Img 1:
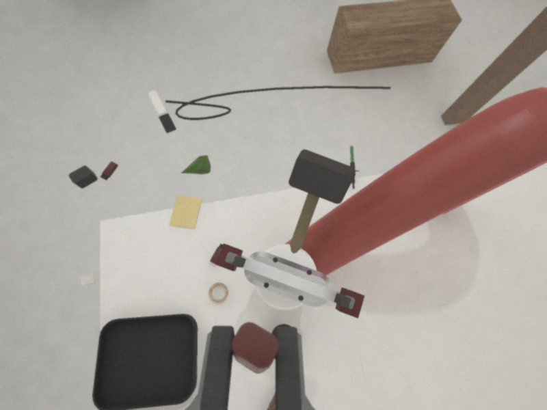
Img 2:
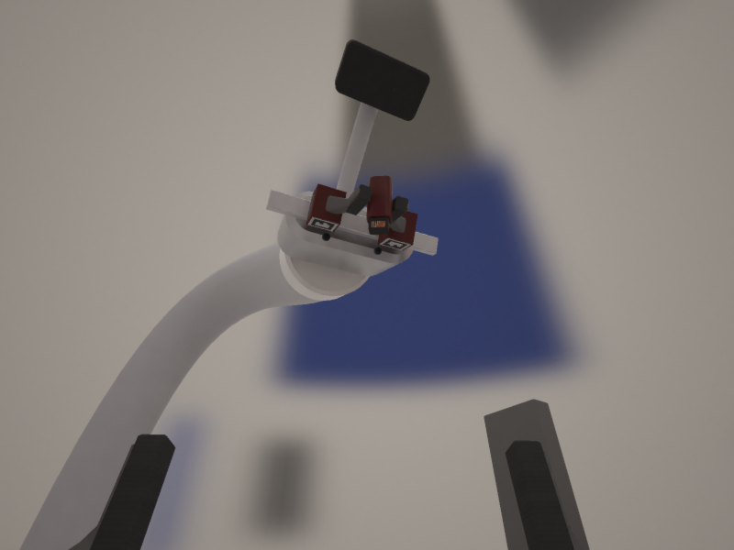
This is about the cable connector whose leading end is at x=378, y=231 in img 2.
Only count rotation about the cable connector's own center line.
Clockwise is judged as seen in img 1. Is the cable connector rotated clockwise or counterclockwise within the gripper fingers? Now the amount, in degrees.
28° clockwise
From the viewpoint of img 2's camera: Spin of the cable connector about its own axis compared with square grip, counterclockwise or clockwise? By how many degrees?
28° counterclockwise
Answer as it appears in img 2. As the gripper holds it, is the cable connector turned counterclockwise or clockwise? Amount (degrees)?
28° counterclockwise
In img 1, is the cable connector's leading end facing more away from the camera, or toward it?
Away
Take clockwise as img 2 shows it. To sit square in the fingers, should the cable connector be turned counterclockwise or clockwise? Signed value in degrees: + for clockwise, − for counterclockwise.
28
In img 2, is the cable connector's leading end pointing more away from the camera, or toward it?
Toward
